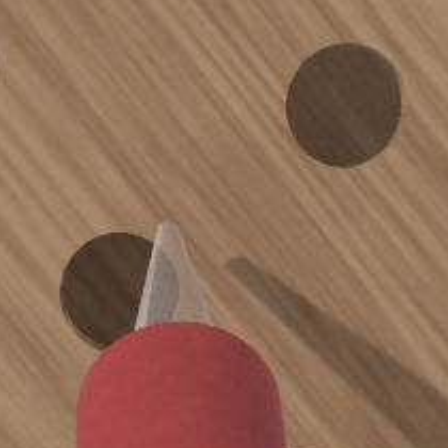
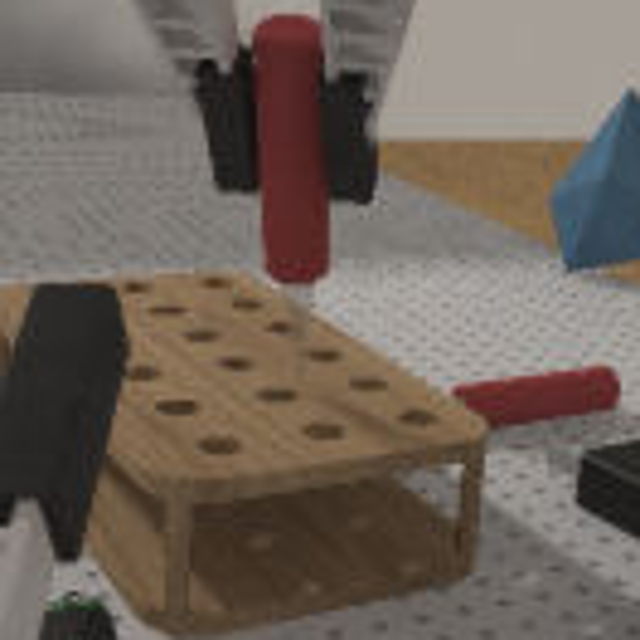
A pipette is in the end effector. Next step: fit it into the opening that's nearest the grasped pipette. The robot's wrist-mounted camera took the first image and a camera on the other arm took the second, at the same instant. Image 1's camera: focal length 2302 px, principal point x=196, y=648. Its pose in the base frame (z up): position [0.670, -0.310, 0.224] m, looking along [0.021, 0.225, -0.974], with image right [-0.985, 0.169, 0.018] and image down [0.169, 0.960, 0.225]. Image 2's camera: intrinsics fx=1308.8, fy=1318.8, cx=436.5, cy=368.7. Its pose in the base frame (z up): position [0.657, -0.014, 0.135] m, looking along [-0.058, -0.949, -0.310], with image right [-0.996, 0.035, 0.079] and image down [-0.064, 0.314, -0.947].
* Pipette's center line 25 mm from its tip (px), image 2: x=297, y=285
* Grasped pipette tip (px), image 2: x=300, y=373
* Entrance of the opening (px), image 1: x=119, y=293
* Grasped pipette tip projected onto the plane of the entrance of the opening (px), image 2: x=299, y=390
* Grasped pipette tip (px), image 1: x=167, y=230
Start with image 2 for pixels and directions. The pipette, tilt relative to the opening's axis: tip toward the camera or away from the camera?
Away
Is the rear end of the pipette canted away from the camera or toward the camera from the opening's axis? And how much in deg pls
Toward, 21°
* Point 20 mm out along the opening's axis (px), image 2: x=280, y=310
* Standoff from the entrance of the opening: 4.1 mm
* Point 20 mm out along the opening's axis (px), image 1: x=116, y=313
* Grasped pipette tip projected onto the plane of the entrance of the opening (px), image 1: x=167, y=228
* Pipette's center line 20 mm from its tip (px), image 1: x=174, y=346
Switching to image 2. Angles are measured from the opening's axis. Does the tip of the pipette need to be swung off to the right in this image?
No.
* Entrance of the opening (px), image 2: x=277, y=395
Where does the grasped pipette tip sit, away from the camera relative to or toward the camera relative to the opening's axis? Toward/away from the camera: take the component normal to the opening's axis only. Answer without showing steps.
Away
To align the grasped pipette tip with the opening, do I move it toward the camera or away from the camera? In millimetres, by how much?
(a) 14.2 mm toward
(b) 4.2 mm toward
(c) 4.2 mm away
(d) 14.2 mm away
b
